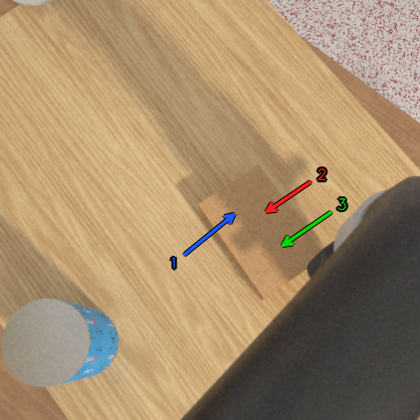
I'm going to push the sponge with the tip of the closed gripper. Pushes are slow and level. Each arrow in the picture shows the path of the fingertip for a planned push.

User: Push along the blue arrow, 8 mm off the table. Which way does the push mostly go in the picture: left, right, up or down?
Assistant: right

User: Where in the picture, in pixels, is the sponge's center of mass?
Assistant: (260, 232)

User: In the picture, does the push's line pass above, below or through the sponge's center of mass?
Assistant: Above it

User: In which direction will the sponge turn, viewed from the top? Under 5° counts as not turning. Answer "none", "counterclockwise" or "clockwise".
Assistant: clockwise
